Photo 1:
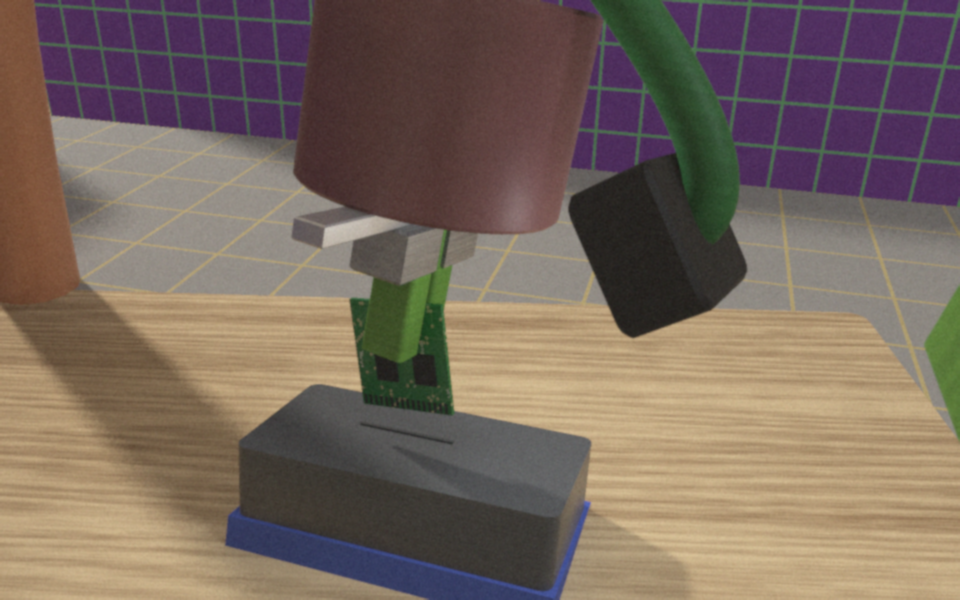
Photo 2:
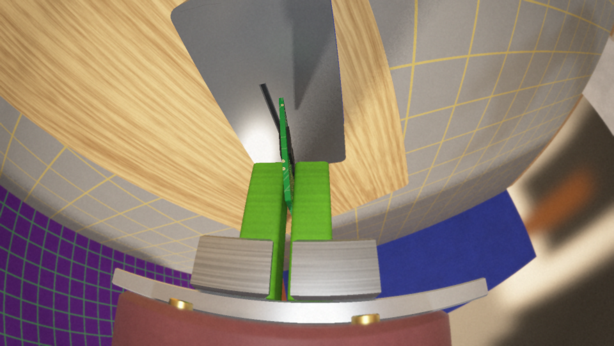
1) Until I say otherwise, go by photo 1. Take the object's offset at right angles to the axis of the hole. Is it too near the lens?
Yes
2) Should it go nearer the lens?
No
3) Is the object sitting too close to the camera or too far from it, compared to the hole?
Too close
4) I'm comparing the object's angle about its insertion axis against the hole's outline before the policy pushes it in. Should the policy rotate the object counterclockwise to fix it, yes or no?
Yes.
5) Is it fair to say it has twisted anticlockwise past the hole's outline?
No
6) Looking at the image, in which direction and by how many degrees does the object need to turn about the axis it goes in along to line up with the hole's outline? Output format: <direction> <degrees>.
counterclockwise 8
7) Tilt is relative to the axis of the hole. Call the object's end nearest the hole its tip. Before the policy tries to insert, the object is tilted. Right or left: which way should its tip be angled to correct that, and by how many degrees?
Left, 9 degrees
